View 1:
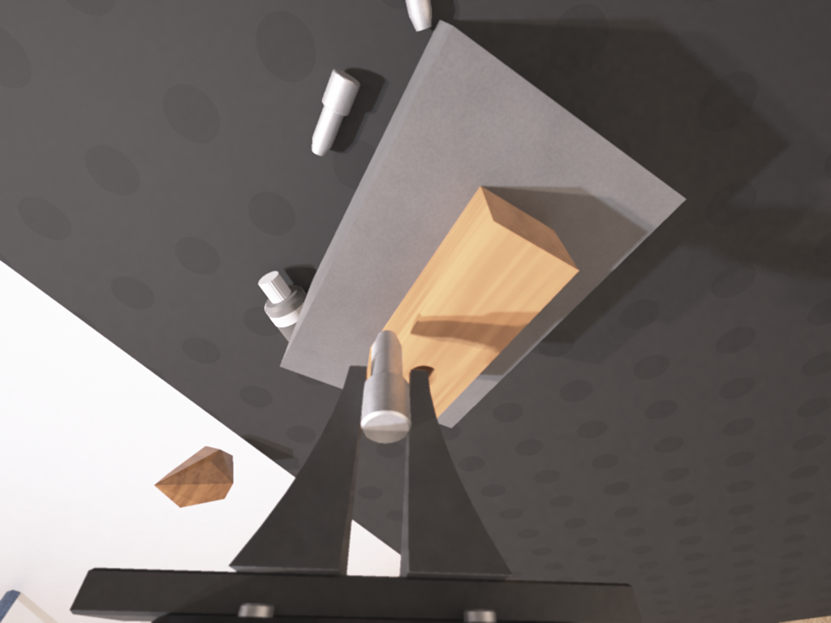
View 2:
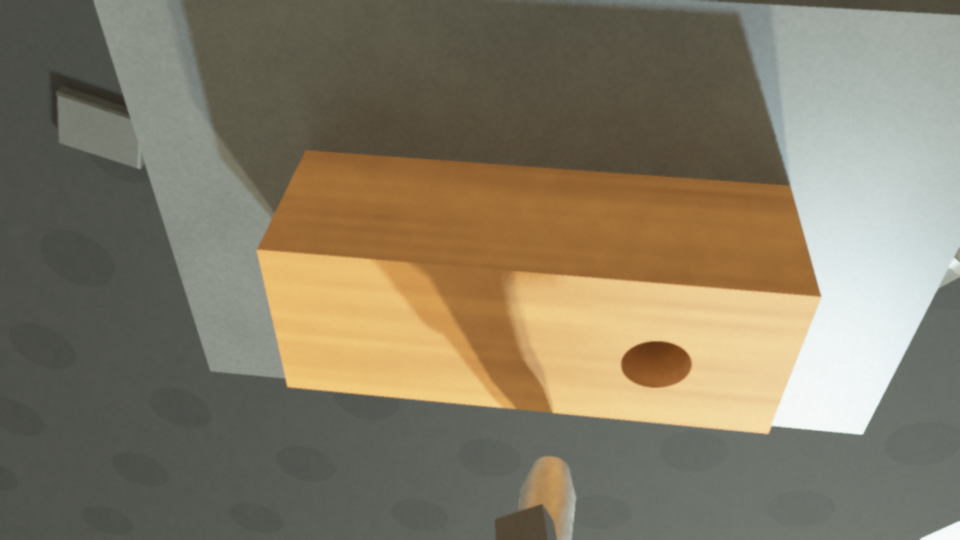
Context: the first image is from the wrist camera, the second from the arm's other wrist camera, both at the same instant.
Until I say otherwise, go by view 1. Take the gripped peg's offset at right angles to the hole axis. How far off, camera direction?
20.9 mm too close to the camera.

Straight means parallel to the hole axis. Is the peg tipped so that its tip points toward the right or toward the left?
Its tip points toward the left.

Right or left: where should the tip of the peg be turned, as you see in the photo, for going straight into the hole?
right

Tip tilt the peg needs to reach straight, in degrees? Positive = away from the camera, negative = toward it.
-2°

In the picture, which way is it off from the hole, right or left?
left

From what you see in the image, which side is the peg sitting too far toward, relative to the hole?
The left
